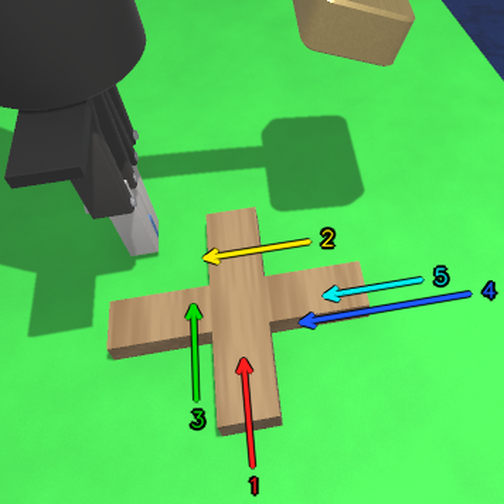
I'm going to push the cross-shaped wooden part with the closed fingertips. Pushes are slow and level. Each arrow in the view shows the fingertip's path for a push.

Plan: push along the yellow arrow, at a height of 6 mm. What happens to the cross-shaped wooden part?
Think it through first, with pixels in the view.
The push goes from [308, 241] to [205, 258].
In the view, it goes mostly left.
The center of mass is at [240, 309].
The push's line passes above the center of mass.
Pushing left, above the center of mass, turns it counterclockwise.
Answer: It slides, and turns counterclockwise by about 30° (seen from above).
